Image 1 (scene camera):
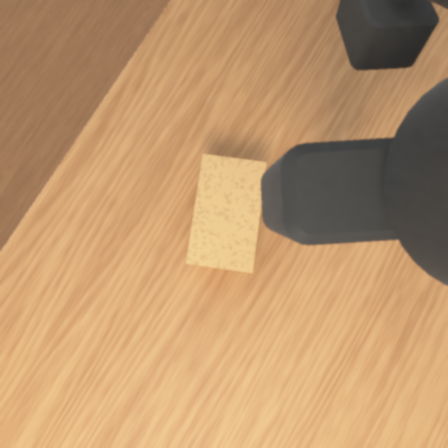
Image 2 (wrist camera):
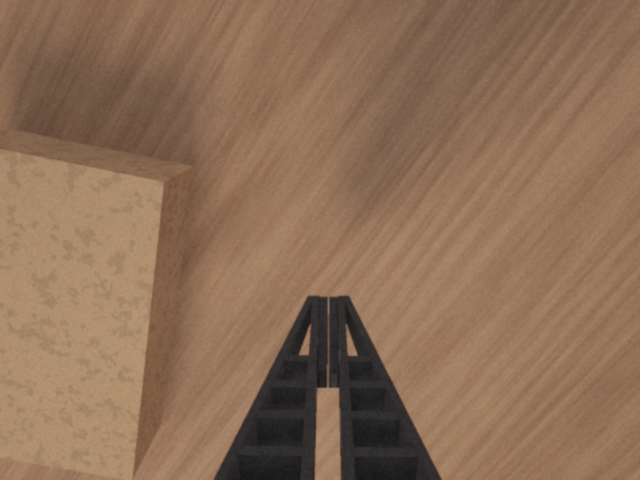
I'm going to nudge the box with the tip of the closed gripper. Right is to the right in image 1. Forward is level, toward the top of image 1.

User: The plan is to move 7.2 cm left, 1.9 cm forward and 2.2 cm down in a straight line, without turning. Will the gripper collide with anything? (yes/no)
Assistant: yes
